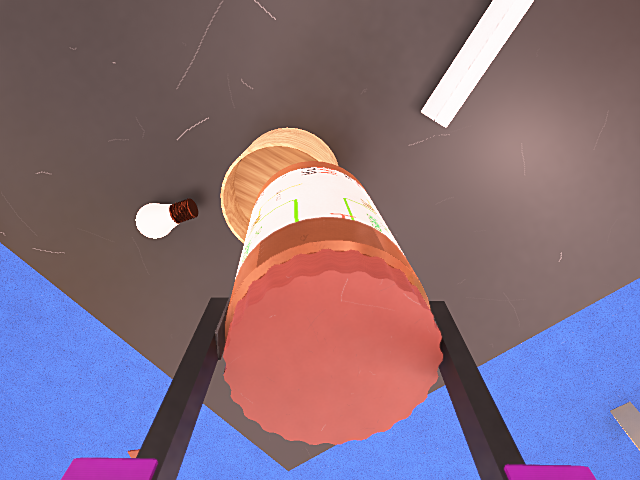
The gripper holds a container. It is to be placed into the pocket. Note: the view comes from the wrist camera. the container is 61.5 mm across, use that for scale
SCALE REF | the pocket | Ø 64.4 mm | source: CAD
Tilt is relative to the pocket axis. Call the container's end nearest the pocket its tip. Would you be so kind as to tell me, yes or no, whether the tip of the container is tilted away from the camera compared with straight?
Yes

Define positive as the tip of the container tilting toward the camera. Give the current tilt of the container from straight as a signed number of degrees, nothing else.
-2

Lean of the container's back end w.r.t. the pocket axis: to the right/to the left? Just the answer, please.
right

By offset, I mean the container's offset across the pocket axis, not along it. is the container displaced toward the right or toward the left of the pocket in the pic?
toward the right

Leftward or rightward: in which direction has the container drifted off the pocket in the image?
Rightward

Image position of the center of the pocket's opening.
[280, 203]

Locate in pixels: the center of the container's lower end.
[312, 218]

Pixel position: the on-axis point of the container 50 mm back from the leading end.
[319, 262]

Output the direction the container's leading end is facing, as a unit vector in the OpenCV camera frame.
[-0.07, -0.40, 0.91]

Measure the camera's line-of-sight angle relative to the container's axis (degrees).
21°

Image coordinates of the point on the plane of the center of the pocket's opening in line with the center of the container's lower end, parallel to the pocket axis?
[314, 207]
